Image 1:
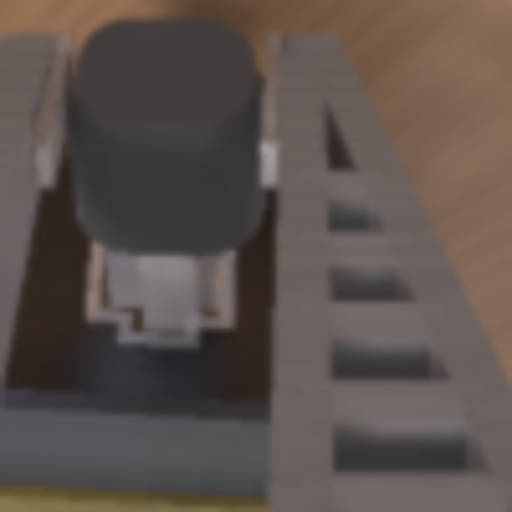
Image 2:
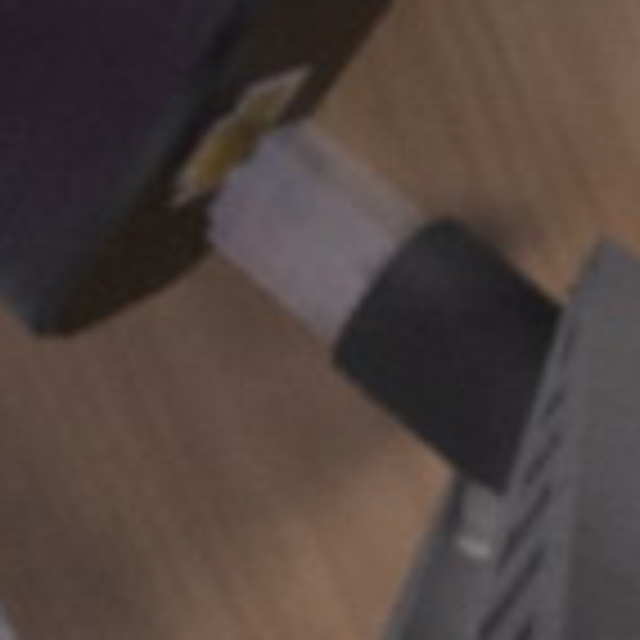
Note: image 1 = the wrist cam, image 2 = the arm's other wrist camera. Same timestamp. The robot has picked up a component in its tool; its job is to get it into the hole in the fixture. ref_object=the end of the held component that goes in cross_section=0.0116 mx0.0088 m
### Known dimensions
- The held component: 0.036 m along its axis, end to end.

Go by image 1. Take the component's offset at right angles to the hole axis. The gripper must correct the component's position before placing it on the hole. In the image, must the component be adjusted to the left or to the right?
To the left
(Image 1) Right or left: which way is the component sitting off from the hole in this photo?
right
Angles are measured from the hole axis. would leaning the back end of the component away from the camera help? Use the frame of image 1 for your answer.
yes
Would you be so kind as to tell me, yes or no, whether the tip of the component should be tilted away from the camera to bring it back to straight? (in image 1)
No
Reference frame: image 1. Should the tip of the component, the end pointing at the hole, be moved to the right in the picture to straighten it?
No
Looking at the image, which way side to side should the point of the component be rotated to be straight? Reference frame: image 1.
Left
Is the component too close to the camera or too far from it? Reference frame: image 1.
Too close
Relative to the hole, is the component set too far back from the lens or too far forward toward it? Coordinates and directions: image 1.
Too far forward toward the lens, 1 mm.
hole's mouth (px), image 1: (161, 282)
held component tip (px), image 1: (173, 278)
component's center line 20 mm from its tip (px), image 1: (169, 171)
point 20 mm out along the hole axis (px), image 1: (175, 173)
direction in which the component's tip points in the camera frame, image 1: [-0.05, 0.60, 0.80]
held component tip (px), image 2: (255, 176)
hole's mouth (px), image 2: (240, 136)
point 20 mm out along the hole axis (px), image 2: (410, 295)
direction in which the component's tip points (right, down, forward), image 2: [-0.77, -0.63, 0.07]
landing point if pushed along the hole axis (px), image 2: (225, 148)
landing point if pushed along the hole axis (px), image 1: (170, 296)
